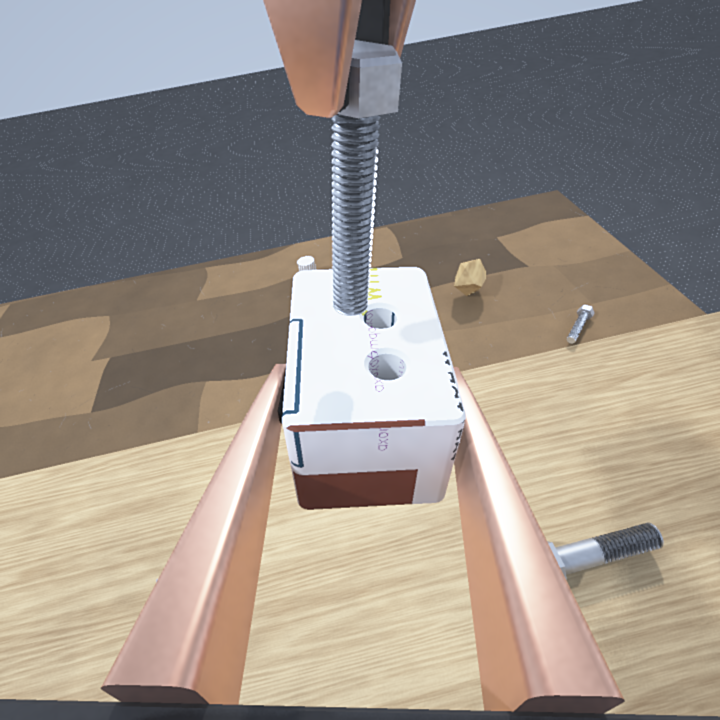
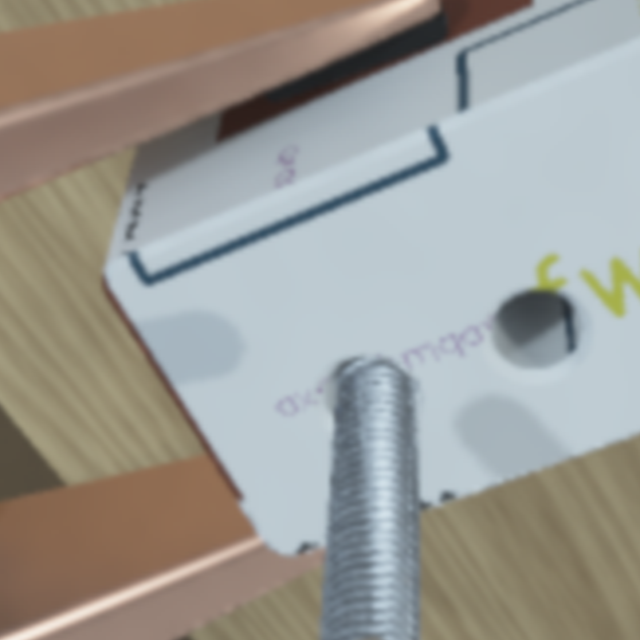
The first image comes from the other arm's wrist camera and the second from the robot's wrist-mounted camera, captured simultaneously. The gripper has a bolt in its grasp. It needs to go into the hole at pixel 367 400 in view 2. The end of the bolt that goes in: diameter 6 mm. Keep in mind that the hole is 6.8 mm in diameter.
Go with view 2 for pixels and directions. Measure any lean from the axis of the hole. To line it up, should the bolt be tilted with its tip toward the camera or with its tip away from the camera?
Tilt it 2° with its tip away from the camera.

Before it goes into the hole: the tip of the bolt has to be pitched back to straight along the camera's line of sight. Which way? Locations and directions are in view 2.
Away from the lens

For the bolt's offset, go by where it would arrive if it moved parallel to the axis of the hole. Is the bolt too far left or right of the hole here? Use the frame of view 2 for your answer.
right

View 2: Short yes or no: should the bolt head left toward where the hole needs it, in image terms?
Yes

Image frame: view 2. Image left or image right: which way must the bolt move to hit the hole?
Image left

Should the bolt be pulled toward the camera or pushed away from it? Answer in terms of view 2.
pushed

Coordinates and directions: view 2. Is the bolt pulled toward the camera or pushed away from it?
pulled
